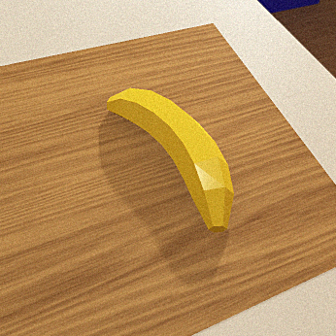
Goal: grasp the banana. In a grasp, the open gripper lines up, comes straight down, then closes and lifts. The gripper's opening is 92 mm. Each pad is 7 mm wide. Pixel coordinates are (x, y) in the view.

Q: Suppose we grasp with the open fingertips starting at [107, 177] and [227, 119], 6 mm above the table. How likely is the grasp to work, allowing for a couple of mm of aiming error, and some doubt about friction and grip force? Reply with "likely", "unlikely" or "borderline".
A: likely
